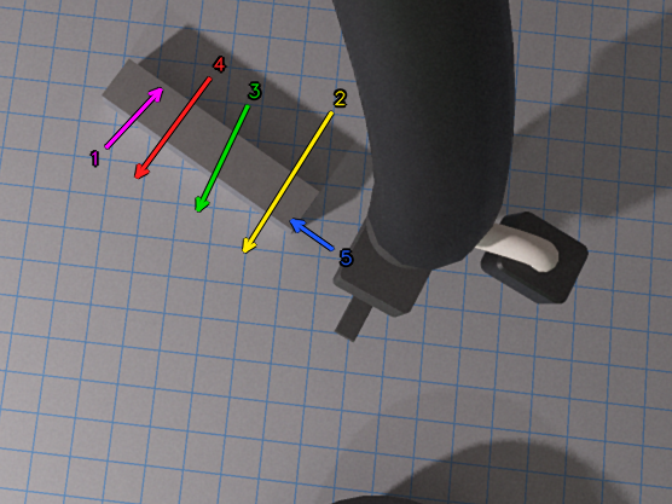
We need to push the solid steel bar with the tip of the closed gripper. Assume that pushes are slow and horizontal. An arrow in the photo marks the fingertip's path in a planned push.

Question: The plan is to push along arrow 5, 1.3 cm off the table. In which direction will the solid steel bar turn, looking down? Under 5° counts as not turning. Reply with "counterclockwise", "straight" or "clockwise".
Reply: straight
